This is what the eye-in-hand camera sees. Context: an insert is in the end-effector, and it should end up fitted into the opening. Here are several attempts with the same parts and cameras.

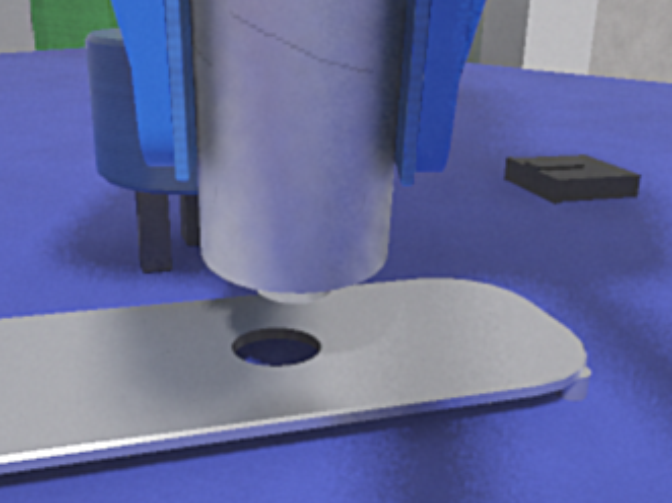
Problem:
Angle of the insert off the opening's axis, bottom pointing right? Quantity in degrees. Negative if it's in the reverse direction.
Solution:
-0.3
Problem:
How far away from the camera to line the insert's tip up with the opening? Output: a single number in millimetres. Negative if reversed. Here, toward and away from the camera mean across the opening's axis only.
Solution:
1.7
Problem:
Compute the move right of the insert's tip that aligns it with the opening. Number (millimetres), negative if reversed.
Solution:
-2.7
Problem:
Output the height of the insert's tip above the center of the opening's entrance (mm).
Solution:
11.1 mm

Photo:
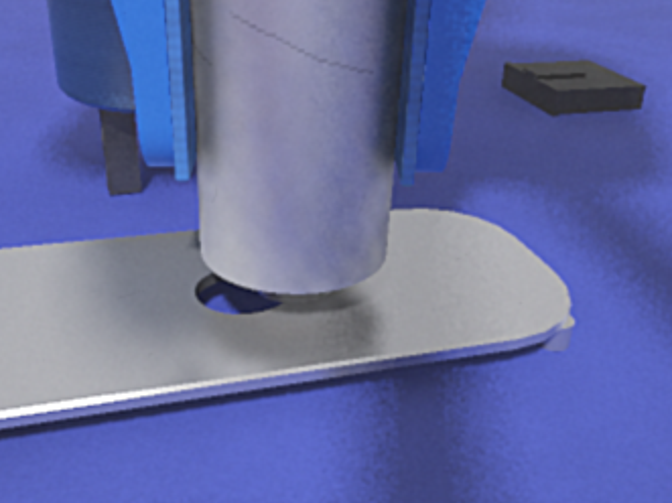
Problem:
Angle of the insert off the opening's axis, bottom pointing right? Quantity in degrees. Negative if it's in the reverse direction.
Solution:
-0.1
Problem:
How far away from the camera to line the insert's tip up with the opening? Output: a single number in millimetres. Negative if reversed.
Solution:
-1.5
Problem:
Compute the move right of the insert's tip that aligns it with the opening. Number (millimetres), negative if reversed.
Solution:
-7.4
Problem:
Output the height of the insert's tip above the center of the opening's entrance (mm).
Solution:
0.2 mm

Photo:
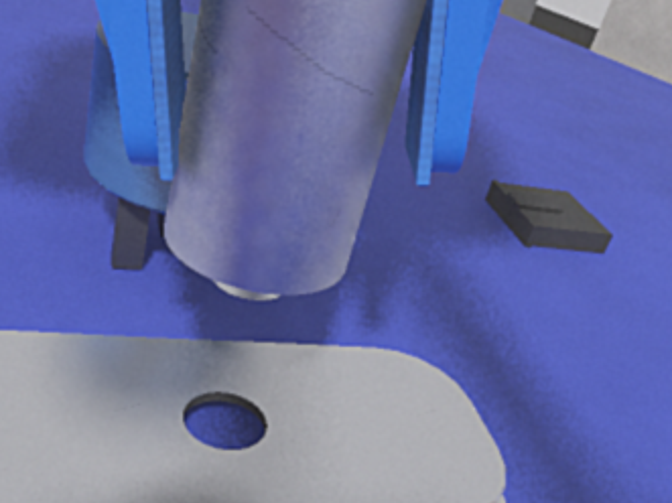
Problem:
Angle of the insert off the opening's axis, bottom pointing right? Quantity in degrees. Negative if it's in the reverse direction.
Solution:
0.0
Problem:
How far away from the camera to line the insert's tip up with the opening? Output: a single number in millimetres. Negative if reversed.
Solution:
-1.9
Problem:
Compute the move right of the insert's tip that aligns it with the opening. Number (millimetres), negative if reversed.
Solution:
1.4
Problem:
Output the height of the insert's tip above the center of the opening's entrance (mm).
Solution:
26.1 mm

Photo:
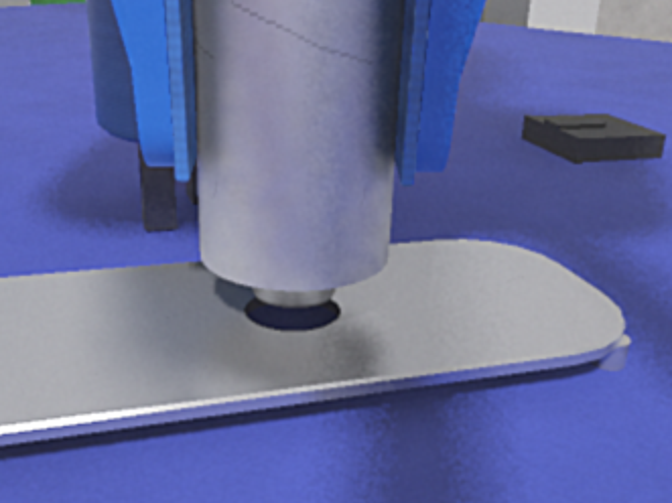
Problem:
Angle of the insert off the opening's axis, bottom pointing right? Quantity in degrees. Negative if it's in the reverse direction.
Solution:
0.0
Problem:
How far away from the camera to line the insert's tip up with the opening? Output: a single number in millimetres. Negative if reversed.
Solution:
-2.6
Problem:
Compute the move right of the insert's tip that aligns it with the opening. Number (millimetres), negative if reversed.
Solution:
-0.2
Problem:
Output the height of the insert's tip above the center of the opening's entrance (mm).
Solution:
1.9 mm

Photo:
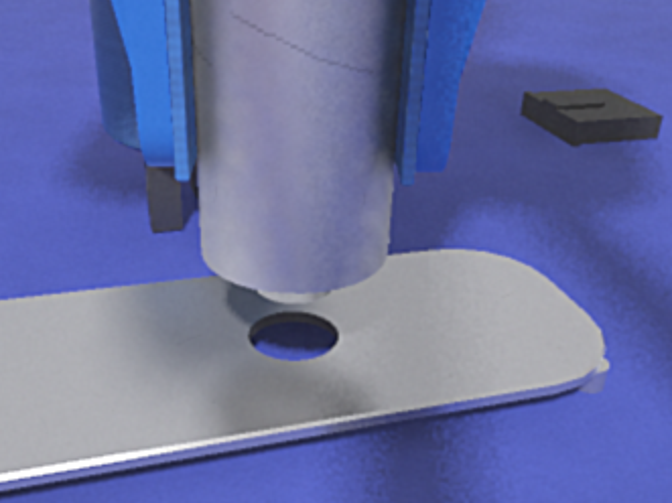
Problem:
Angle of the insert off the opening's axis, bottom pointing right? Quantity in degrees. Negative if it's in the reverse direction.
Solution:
0.0
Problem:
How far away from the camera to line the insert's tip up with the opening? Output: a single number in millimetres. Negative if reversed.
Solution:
0.0
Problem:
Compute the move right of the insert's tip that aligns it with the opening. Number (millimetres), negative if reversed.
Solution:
0.0
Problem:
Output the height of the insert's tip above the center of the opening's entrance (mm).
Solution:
9.0 mm

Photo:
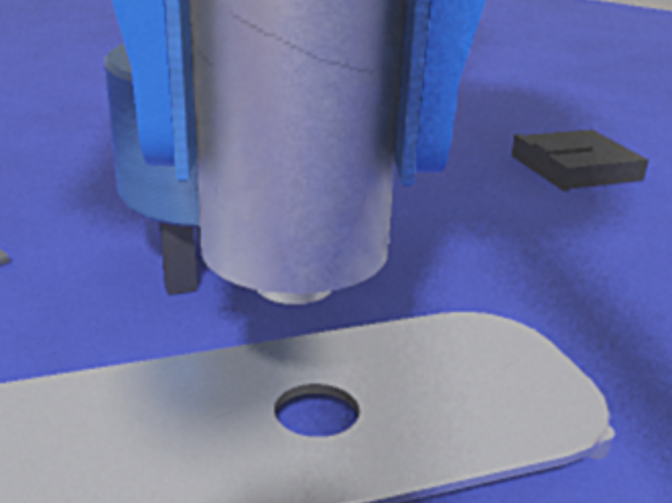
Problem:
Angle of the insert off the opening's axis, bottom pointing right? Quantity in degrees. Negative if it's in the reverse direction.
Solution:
0.0
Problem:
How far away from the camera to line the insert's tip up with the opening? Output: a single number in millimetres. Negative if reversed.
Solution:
-0.4
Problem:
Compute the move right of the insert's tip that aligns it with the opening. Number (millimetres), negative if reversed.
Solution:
3.9
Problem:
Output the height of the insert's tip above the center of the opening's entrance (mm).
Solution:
22.9 mm

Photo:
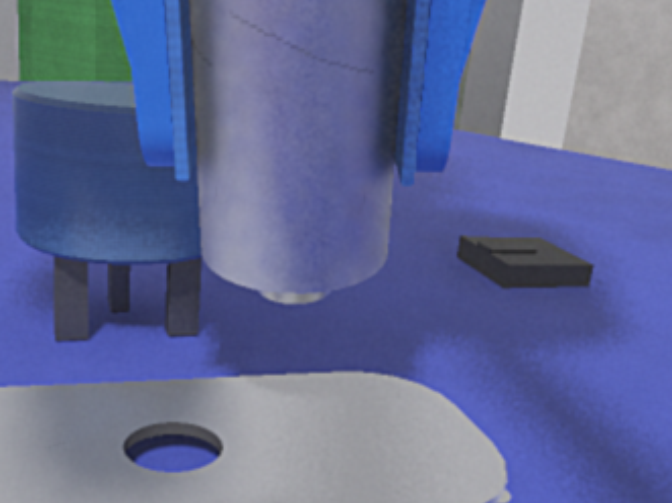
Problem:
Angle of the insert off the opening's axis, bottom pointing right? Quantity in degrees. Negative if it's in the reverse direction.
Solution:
4.6
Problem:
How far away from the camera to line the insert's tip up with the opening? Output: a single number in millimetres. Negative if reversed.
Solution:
-10.9
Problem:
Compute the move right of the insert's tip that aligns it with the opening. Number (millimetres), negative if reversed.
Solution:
-15.7
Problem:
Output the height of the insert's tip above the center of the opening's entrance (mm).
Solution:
21.8 mm
